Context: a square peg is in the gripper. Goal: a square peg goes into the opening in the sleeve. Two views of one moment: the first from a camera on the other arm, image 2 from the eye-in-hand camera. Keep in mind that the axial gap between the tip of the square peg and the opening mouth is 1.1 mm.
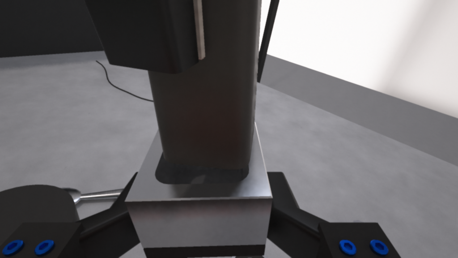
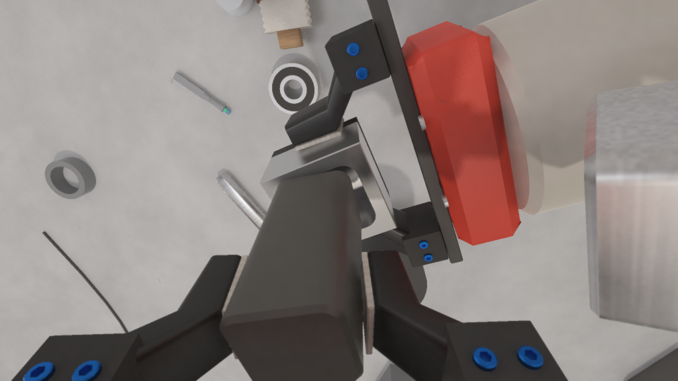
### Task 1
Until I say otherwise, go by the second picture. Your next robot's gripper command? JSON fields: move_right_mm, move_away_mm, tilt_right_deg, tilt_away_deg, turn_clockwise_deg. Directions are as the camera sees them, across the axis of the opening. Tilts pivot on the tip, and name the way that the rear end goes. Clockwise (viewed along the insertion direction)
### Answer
{"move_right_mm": 4.0, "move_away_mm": 0.9, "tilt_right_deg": 2, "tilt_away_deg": -1, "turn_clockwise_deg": -11}
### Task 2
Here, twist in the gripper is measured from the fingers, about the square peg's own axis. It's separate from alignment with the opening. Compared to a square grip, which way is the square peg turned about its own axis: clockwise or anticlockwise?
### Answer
Anticlockwise
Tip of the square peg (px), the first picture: (212, 143)
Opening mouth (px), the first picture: (204, 152)
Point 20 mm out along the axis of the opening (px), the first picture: (200, 97)
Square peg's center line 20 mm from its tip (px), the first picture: (210, 88)
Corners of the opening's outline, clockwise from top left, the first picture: (170, 129), (243, 128), (250, 182), (150, 184)
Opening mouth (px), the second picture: (331, 206)
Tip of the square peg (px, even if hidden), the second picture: (320, 205)
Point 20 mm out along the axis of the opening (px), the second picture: (329, 240)
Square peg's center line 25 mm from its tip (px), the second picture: (312, 250)
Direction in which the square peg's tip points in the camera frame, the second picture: [0.04, -0.50, 0.86]
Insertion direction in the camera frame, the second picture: [0.00, -0.49, 0.87]
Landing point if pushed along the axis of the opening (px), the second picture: (320, 204)
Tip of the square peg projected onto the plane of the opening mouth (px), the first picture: (213, 146)
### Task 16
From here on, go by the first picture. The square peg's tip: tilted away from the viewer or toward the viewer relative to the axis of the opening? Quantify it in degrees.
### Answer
2 degrees toward
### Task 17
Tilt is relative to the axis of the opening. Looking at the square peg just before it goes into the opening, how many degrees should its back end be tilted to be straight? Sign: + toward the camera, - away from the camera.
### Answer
+2°
